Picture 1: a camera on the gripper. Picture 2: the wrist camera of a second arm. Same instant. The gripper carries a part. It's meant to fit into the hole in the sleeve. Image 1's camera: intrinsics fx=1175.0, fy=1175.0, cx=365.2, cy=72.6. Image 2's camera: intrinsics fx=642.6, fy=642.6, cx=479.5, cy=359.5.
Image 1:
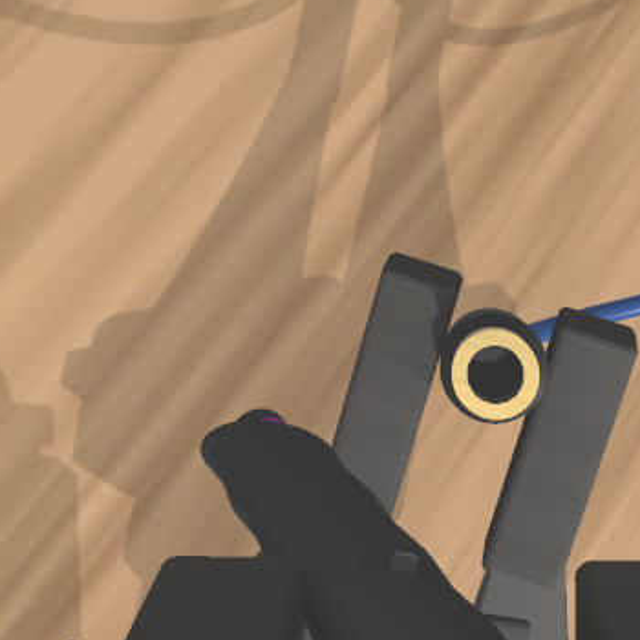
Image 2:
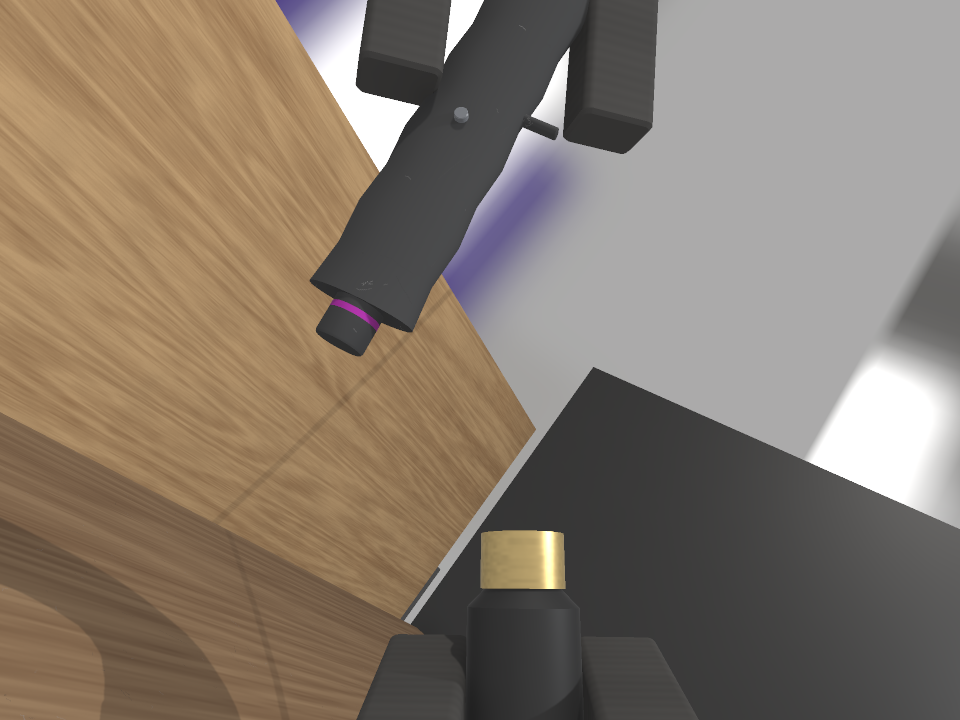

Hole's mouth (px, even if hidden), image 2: [522, 533]
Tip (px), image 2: [338, 343]
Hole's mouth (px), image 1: [495, 374]
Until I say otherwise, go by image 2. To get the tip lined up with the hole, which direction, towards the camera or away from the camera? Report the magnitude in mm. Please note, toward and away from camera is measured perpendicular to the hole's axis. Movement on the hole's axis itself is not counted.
Away, 8.6 mm
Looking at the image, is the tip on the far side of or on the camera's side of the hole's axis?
Camera's side
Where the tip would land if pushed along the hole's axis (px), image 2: [322, 523]
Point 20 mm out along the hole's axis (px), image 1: [501, 395]
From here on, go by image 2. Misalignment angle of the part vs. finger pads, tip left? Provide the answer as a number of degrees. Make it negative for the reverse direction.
21.5
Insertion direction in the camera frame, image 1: [0.08, 0.16, 0.98]
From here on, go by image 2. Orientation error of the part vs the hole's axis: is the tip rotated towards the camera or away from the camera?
Away
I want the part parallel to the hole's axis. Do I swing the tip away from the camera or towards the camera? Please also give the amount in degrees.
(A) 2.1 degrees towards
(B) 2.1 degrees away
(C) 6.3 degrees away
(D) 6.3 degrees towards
D
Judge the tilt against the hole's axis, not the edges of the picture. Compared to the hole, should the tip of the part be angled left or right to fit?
Right.
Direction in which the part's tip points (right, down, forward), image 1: [-0.33, -0.04, 0.94]
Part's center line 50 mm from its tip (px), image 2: [530, 17]
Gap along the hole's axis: 19.7 mm
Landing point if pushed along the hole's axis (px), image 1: [287, 412]
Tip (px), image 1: [257, 438]
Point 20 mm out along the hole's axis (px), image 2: [520, 372]
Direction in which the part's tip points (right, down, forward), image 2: [-0.45, 0.86, -0.24]
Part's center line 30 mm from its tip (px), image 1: [362, 577]
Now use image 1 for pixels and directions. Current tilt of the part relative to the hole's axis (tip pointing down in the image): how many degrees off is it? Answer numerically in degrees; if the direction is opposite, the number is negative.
-10.5
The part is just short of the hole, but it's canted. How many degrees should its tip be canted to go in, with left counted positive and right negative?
-24.1°
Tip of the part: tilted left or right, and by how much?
Left by 24.1°
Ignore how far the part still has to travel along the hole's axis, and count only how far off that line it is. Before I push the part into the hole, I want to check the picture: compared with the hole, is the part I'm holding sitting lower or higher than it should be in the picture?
lower
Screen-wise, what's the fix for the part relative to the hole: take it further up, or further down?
Take it further up on the screen.
